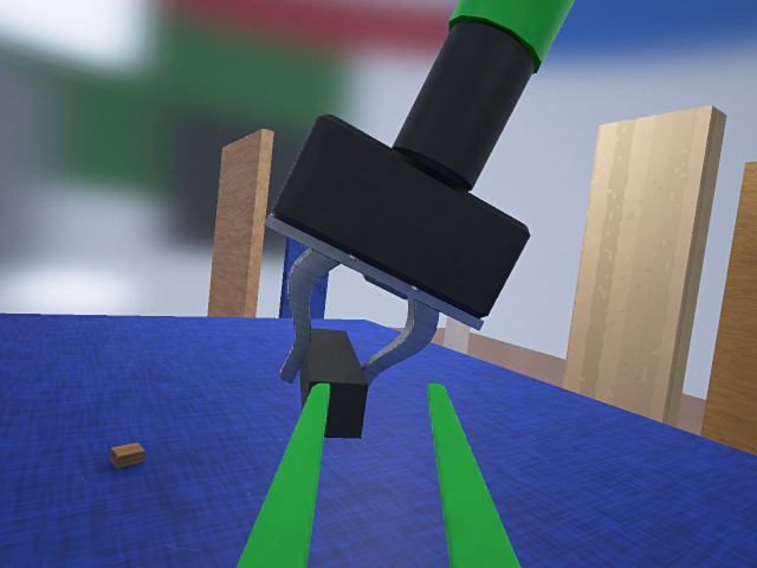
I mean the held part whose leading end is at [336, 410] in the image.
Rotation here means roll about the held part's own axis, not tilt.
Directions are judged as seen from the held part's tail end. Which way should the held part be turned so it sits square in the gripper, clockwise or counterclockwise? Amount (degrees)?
20° counterclockwise

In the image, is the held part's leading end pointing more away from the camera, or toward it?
toward
